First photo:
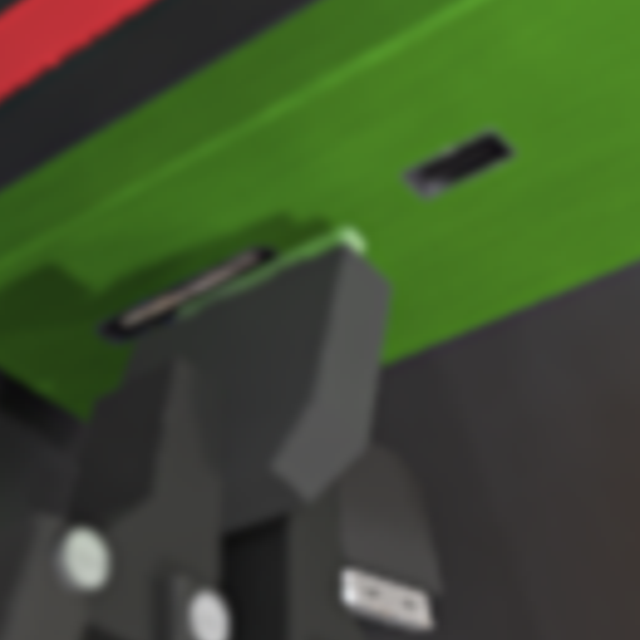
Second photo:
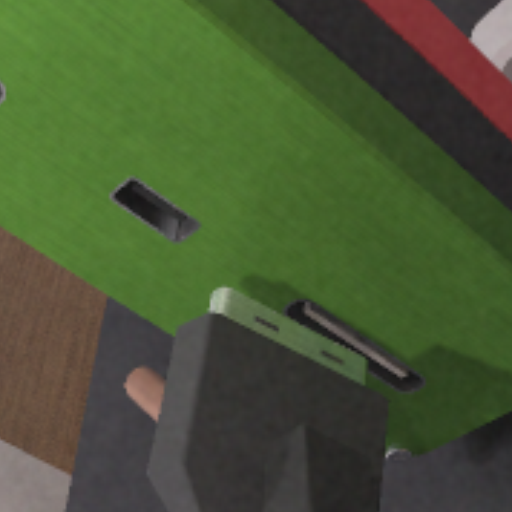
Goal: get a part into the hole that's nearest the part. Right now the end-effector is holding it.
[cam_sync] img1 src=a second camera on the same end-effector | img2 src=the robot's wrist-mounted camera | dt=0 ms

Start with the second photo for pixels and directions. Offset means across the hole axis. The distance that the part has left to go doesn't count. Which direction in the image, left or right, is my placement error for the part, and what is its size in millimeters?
Left, 10.5 mm
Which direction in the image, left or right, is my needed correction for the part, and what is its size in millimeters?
Right, 10.5 mm
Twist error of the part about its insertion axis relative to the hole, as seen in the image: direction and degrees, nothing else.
counterclockwise 3°
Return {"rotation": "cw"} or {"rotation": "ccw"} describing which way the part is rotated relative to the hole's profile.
{"rotation": "ccw"}
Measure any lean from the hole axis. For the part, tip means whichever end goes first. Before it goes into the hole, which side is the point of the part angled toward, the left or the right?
It's angled toward the right.
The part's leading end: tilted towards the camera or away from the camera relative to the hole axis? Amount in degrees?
Towards, 12 degrees
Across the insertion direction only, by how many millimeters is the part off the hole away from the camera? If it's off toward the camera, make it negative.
-10.3 mm
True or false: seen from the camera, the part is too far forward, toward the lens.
True
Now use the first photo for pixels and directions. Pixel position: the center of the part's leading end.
[267, 278]
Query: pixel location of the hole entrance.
[186, 297]
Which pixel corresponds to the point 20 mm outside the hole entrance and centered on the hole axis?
[178, 426]
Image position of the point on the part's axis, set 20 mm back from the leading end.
[233, 398]
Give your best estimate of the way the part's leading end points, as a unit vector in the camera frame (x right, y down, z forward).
[0.24, -0.55, 0.80]
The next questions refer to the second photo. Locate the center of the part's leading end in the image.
[293, 328]
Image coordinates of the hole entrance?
[357, 348]
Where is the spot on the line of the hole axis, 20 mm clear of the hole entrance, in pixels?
[360, 449]
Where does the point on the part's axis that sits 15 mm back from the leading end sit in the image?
[280, 415]
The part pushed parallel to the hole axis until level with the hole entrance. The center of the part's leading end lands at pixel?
[293, 309]
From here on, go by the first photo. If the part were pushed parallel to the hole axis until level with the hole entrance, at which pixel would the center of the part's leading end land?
[267, 254]
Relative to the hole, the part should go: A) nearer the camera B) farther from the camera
B
